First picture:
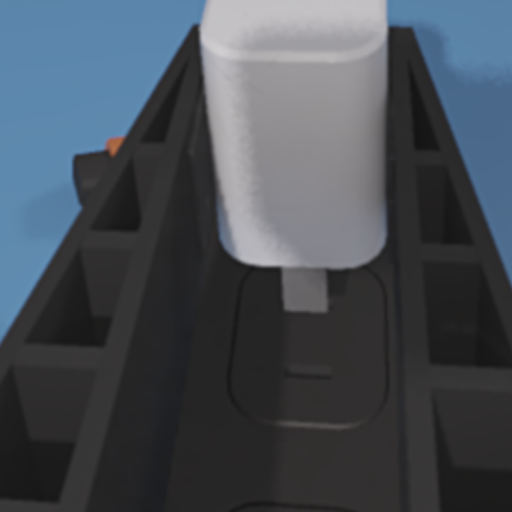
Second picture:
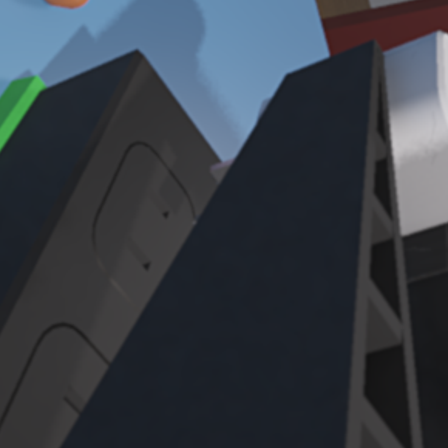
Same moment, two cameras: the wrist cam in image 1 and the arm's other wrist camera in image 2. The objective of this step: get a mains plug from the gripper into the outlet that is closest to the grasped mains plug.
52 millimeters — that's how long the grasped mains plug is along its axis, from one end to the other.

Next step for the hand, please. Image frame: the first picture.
It's lined up and straight, so slide it straight in.
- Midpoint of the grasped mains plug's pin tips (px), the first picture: [308, 273]
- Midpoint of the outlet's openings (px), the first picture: [309, 335]
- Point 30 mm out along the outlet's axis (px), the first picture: [303, 196]
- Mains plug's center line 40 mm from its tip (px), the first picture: [298, 66]
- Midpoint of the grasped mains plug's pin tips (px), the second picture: [210, 205]
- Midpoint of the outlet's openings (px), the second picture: [148, 227]
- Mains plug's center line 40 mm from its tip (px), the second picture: [406, 136]
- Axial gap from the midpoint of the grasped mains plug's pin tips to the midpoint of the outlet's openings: 13.7 mm
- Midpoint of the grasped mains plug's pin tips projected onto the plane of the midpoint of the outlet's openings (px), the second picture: [149, 226]
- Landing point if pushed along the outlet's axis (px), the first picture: [310, 334]

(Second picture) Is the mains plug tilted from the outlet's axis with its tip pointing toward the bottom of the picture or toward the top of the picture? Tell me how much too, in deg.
0°

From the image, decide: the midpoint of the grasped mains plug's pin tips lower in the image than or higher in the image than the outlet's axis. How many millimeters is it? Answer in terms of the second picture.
0.0 mm
